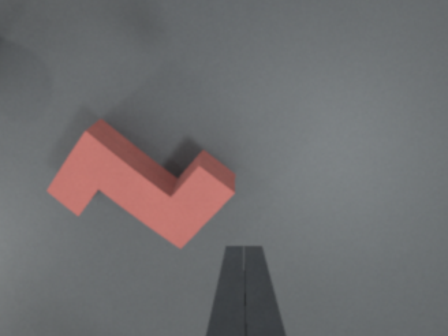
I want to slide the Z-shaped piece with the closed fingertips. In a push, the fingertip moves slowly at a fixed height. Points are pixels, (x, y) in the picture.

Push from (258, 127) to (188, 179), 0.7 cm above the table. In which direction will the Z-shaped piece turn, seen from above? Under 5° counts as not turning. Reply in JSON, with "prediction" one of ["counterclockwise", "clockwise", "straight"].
{"prediction": "clockwise"}

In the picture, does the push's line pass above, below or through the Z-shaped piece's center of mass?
Below it

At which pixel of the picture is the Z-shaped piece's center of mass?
(139, 183)

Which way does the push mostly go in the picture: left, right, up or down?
left
